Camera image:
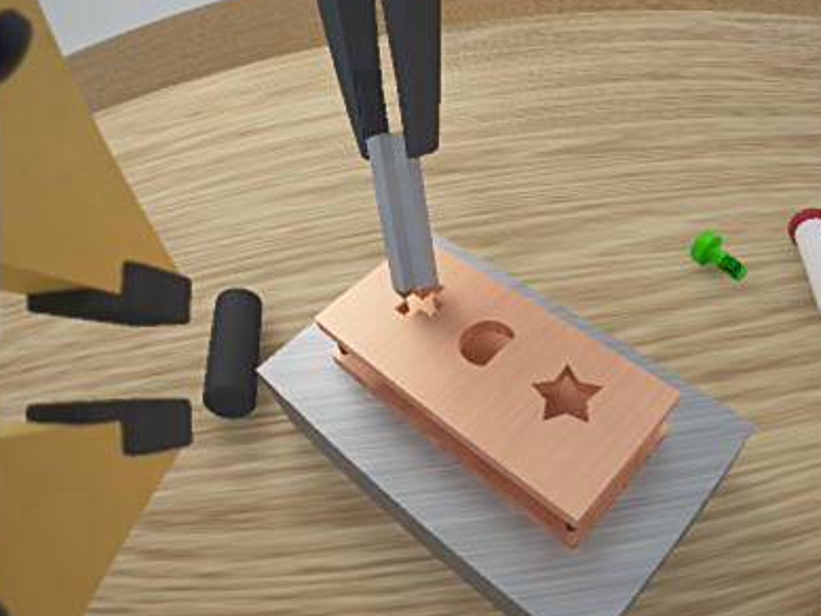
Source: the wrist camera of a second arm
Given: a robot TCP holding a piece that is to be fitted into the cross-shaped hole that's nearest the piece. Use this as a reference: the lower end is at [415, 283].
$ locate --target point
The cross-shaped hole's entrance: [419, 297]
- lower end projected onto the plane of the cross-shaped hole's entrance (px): [418, 294]
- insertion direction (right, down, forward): [0.05, 0.59, 0.81]
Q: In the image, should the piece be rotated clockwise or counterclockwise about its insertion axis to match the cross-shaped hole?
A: clockwise
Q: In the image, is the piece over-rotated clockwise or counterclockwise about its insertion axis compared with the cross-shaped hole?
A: counterclockwise
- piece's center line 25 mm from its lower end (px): [406, 228]
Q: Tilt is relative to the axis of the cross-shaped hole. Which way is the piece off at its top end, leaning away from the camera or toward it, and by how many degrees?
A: Away from the camera, 27°
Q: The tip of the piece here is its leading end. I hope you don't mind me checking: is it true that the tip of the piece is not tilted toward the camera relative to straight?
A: No
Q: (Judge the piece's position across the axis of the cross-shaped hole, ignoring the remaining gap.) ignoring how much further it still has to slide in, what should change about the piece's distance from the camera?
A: make it closer
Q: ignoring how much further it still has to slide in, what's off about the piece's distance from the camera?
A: it's too far
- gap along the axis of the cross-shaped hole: 7 mm
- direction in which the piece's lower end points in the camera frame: [0.11, 0.88, 0.46]
